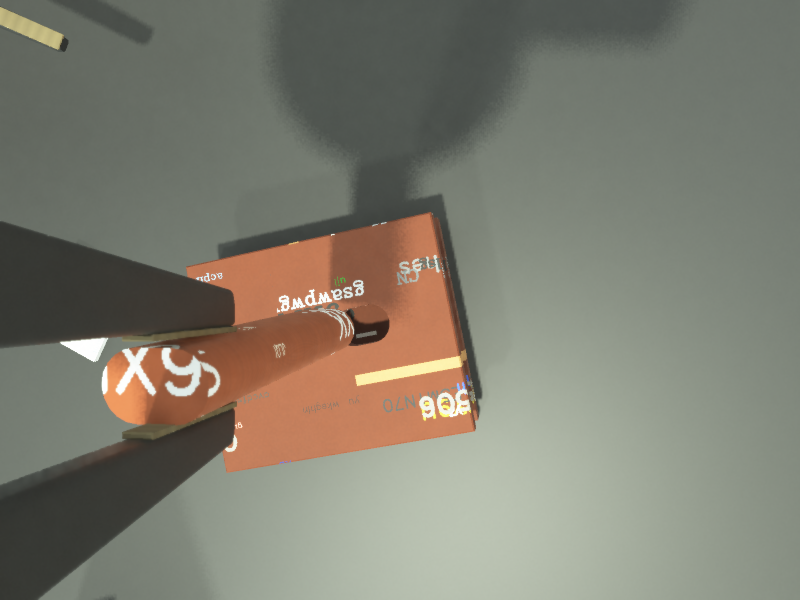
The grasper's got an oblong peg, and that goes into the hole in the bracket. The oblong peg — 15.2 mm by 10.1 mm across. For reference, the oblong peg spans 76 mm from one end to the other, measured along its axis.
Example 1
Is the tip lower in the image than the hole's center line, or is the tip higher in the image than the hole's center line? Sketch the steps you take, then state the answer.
Tip at (323, 329), hole at (362, 325)
Gap along the axis ≈ 30.4 mm
Pushed straight in, it lands at (352, 322)
Its miss has a component of 2.6 px up in the image
Scale that way ≈ 3.54 px/mm
Offset = 2.6 / 3.54 = 0.7 mm
=> Higher
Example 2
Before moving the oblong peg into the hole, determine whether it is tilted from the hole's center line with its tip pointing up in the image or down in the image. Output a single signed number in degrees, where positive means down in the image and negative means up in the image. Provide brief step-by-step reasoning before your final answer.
Tip at (323, 329)
50 mm back along its center line: (237, 358)
If it were straight, that would be at (241, 349)
The difference has a component of 9.5 px down in the image
At about 5.94 px/mm, that's 9.5 / 5.94 = 1.6 mm
Its rear end leans asin(1.6 / 50) = 2° that way, so its tip points up in the image
=> -2
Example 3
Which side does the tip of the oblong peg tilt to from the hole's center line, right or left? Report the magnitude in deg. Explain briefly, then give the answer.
Tip at (323, 329)
50 mm back along its center line: (237, 358)
If it were straight, that would be at (241, 349)
The difference has a component of 4.6 px left
At about 5.65 px/mm, that's 4.6 / 5.65 = 0.8 mm
Its rear end leans asin(0.8 / 50) = 1° that way, so its tip points right
=> 1° right
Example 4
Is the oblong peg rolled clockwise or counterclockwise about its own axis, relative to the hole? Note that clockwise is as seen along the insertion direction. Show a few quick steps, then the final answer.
Across its tip, its midline runs from (323, 308) to (323, 350)
Matched to the hole, that would run from (319, 308) to (327, 350)
So it's rolled about 11° clockwise
=> Clockwise
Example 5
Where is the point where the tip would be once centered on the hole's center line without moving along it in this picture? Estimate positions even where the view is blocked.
(334, 332)
